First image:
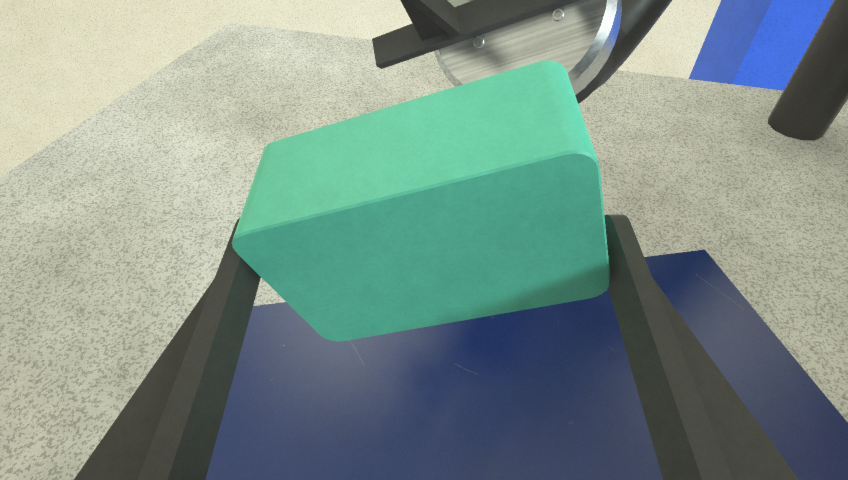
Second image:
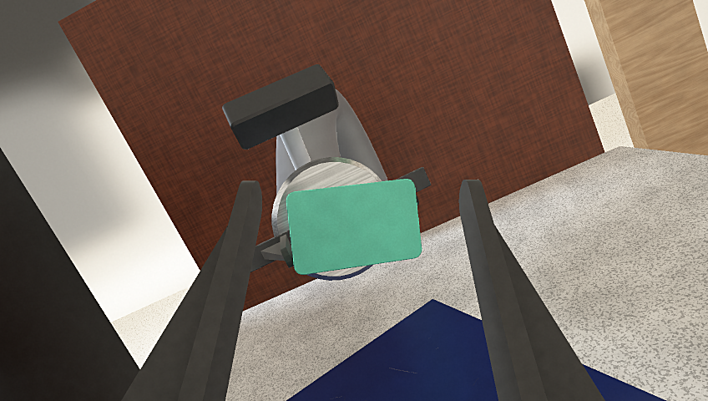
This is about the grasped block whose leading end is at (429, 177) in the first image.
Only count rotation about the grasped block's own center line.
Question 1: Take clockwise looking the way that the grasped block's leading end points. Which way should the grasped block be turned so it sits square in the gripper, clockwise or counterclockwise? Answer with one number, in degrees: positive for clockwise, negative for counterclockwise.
18.3
